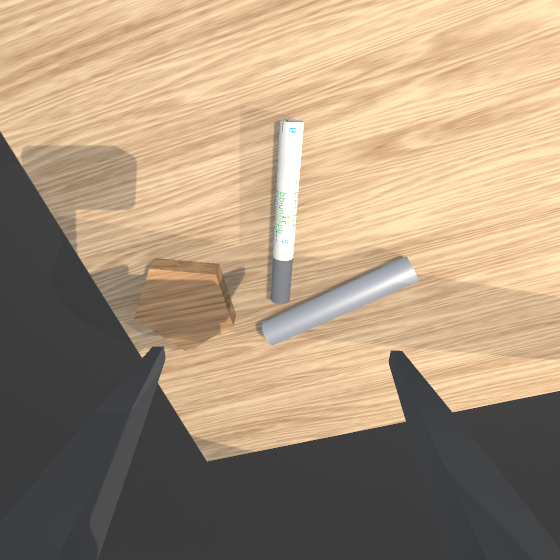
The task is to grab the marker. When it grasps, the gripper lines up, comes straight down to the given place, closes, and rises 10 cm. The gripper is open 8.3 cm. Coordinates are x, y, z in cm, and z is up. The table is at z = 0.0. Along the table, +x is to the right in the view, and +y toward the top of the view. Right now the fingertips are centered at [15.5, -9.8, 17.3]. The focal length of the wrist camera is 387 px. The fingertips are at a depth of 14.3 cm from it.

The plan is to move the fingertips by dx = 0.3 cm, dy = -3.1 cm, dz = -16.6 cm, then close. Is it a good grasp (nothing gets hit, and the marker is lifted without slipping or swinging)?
Yes

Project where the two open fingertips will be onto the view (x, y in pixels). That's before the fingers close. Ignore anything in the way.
[230, 245] and [336, 247]

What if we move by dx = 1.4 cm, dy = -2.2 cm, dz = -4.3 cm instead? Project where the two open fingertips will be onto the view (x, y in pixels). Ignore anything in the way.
[222, 329] and [390, 332]
